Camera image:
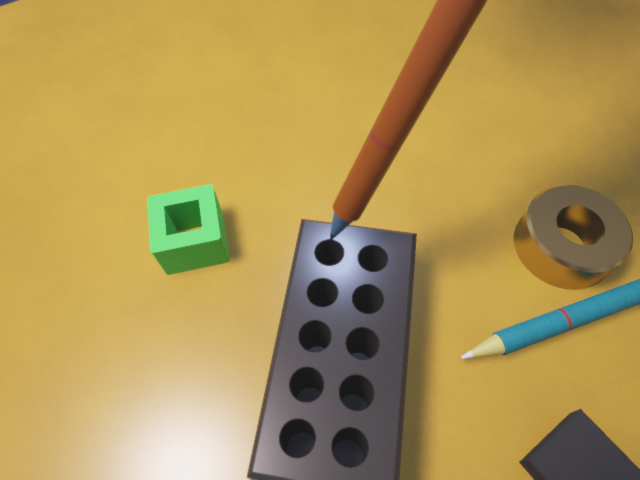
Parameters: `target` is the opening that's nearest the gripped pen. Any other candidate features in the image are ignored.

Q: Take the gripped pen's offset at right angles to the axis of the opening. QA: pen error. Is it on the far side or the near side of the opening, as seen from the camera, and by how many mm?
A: Far side, 4 mm
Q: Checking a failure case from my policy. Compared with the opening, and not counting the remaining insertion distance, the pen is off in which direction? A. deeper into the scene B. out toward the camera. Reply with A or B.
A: A
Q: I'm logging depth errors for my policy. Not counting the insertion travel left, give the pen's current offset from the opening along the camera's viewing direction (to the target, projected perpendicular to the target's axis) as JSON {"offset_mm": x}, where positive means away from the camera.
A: {"offset_mm": 4}
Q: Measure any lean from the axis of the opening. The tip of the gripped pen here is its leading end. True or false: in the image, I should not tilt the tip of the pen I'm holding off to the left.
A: True
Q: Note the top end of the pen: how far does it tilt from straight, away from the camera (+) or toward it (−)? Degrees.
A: 12.0°
